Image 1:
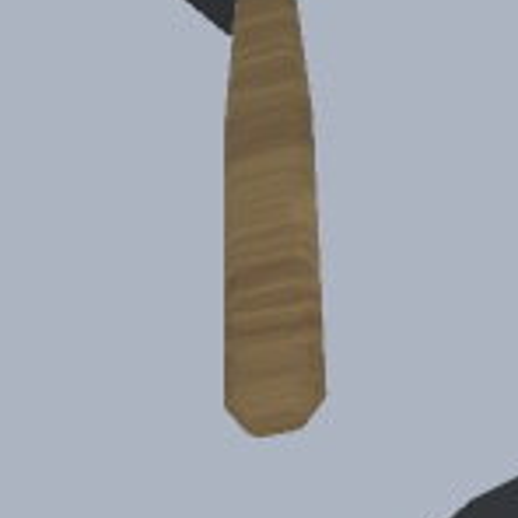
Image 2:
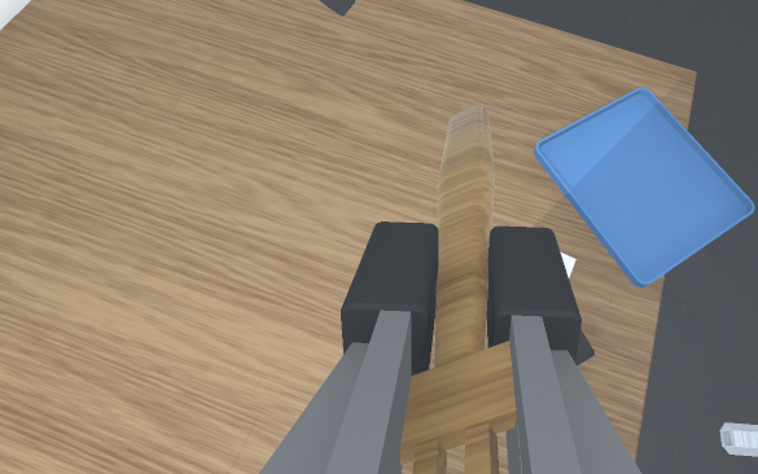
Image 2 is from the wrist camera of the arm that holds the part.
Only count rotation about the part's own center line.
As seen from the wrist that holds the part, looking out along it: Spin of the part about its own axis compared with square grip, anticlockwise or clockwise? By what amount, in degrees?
anticlockwise, 27 deg
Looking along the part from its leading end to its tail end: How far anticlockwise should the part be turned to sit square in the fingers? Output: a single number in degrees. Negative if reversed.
27
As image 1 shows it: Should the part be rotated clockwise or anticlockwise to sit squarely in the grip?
anticlockwise
